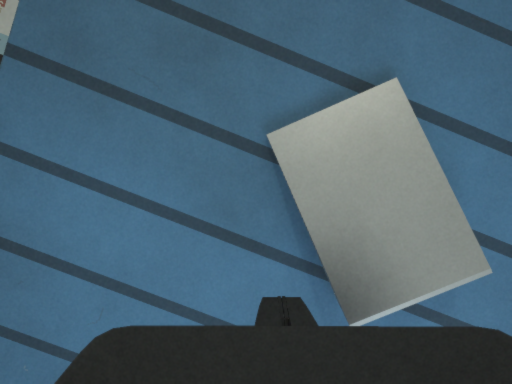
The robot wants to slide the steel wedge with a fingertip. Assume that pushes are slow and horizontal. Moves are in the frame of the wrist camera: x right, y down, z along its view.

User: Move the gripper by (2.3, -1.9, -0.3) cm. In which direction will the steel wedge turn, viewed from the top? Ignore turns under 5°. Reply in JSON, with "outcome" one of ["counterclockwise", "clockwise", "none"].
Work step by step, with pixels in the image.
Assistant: The push goes from (281, 304) to (338, 260).
In the image, it goes mostly right.
The center of mass is at (379, 221). Projected to the push's height, it's at (386, 226).
The push's line passes through the center of mass.
Pushing right, through the center of mass, slides it with almost no turn.
Answer: {"outcome": "none"}
